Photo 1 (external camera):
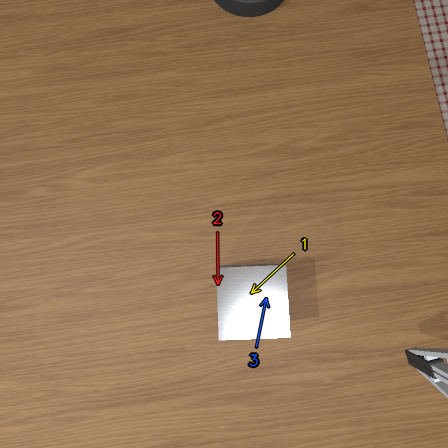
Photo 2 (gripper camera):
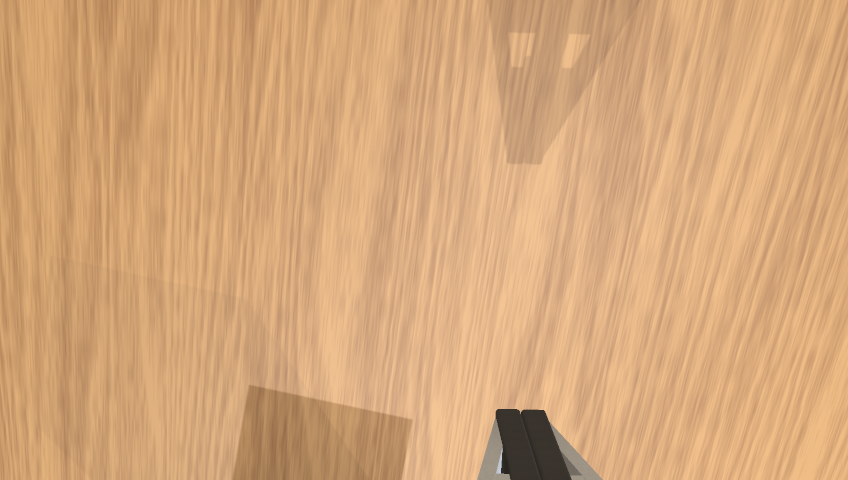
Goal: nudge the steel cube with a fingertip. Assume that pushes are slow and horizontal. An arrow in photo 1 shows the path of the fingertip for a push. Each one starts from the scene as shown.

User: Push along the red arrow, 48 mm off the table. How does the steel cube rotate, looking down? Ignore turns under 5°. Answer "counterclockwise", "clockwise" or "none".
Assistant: counterclockwise

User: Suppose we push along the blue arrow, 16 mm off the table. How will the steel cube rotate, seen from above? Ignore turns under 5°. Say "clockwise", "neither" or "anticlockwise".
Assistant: anticlockwise

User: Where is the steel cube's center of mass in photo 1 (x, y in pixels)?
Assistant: [249, 297]
